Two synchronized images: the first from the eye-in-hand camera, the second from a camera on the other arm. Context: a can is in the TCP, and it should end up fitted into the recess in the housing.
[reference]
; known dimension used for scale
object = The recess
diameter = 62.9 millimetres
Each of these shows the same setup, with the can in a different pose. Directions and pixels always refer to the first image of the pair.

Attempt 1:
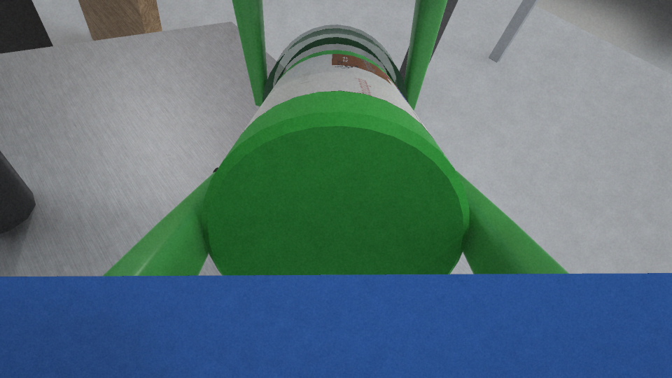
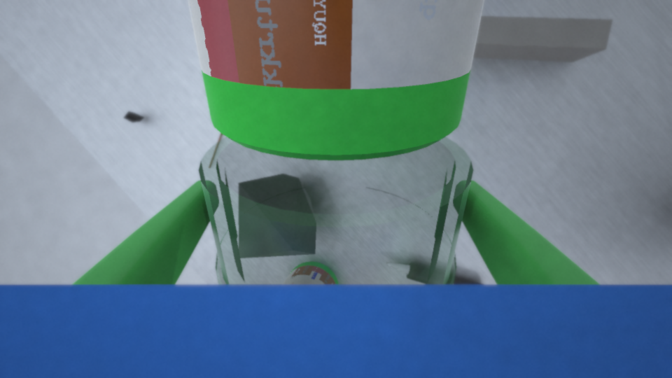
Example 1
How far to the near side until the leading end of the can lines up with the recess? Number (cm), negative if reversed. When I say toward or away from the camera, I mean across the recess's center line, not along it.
0.0
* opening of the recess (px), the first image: [335, 113]
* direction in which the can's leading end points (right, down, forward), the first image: [0.00, -0.51, 0.86]

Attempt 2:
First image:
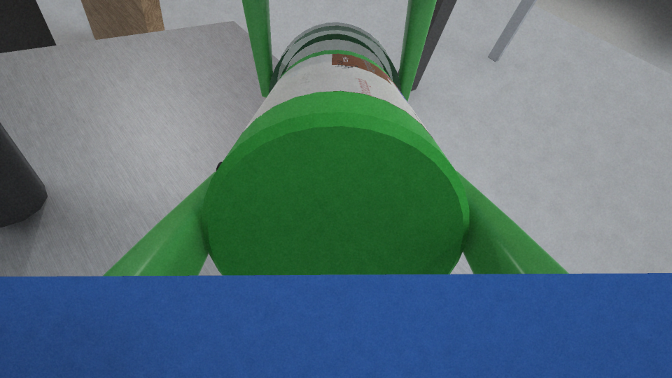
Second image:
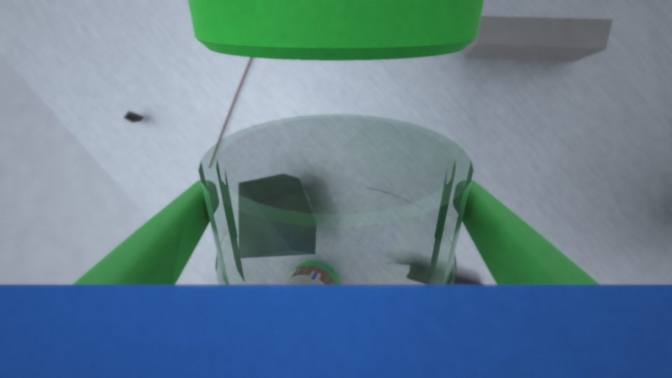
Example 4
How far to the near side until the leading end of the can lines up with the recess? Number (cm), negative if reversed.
0.0
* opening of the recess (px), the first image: [335, 103]
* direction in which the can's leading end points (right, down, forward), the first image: [0.00, -0.51, 0.86]

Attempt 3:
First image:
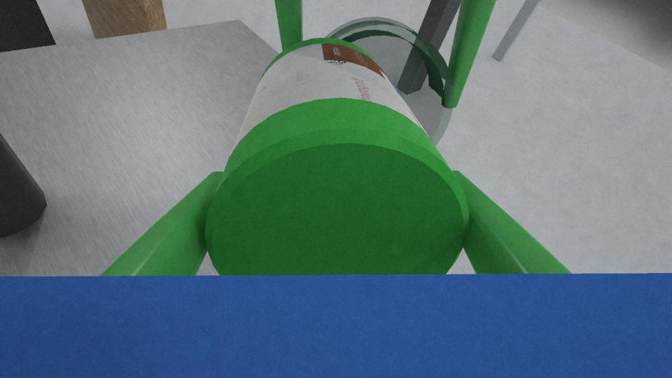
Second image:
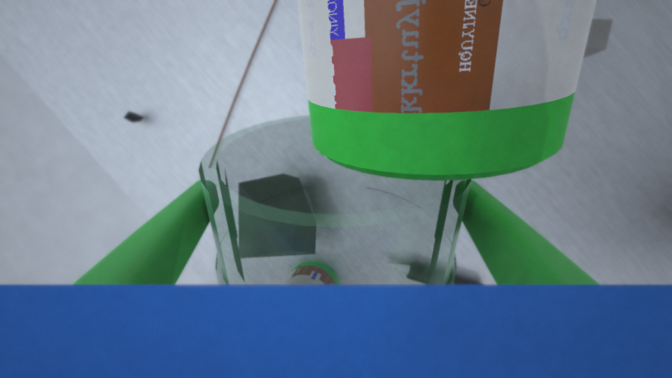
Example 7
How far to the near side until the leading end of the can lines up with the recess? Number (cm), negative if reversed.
-0.5
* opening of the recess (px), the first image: [376, 109]
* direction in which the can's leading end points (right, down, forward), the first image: [-0.07, -0.58, 0.81]

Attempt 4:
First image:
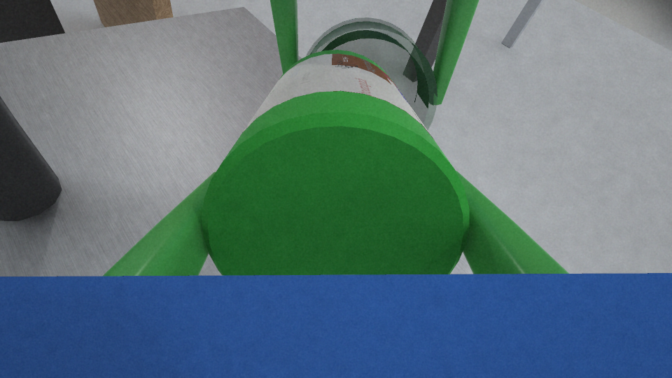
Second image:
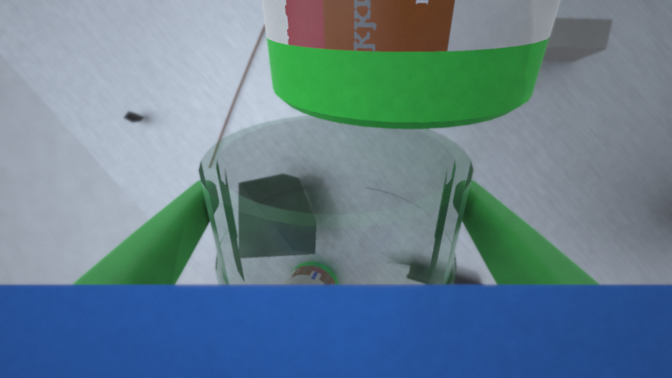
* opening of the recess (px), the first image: [365, 106]
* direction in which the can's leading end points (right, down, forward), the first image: [0.00, -0.51, 0.86]
